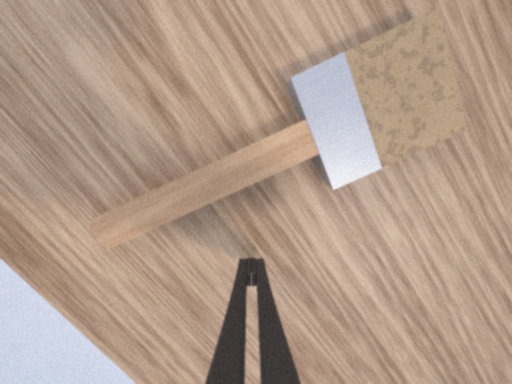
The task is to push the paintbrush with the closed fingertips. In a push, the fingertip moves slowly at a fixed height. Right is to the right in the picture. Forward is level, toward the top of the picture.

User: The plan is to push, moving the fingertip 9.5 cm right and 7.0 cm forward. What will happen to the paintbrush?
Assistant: It slides along with almost no turn.

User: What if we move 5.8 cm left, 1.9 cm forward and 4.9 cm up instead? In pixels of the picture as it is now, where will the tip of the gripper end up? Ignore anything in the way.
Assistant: [79, 292]

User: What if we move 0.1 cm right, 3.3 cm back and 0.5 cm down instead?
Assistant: [253, 306]
